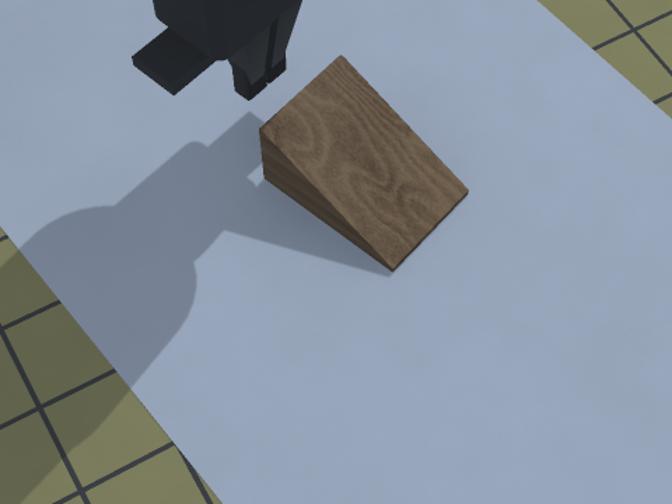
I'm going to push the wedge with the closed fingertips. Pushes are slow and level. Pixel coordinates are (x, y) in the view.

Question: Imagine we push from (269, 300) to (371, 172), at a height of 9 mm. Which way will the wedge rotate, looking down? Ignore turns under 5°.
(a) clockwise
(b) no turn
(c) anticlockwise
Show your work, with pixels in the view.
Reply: In the view, it goes mostly up.
The center of mass is at (348, 157).
The push's line passes right of the center of mass.
Pushing up, right of the center of mass, turns it counterclockwise.
Answer: c
